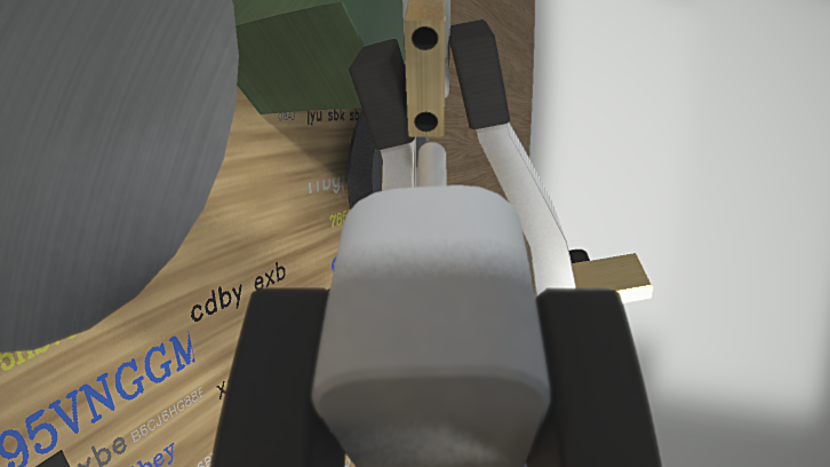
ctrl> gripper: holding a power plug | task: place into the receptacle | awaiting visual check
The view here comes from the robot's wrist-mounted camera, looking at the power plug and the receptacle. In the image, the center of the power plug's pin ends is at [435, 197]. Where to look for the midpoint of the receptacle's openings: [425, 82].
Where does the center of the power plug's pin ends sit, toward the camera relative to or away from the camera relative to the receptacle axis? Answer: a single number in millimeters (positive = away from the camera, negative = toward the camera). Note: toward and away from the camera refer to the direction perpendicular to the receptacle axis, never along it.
11.2

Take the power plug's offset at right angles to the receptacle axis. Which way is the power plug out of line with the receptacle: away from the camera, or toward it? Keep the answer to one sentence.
It is out of line away from the camera.

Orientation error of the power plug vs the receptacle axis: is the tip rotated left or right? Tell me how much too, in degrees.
0°

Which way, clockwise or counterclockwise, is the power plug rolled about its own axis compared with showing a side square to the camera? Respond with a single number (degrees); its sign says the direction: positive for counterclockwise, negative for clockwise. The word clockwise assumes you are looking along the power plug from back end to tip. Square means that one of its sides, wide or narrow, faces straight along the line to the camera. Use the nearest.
3

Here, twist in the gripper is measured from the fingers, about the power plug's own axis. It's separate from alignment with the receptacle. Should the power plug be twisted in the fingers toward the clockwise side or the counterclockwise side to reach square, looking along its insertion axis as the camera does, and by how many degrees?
the clockwise side, 4 degrees

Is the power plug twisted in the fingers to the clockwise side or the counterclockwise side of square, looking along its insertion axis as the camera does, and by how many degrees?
the counterclockwise side, 4 degrees

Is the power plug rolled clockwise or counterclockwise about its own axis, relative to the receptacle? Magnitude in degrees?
Counterclockwise, 4°

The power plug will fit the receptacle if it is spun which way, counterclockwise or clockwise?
clockwise

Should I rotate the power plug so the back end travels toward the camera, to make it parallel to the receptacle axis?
No

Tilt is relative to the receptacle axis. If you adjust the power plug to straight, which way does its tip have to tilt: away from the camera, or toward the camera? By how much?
Toward the camera, 2 degrees

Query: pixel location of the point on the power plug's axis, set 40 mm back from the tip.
[436, 411]

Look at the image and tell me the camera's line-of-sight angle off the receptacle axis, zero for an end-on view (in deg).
26°

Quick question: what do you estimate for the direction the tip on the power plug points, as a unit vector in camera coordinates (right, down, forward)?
[0.00, -0.77, 0.63]

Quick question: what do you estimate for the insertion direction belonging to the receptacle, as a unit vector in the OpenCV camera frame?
[0.00, -0.80, 0.60]

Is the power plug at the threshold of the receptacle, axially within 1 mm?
No

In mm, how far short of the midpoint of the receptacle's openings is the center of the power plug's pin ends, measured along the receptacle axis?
22.6 mm

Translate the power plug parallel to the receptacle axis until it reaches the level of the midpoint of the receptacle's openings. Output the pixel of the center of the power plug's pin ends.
[435, 129]

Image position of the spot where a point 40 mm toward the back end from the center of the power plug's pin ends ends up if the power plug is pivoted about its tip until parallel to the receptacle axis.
[435, 416]
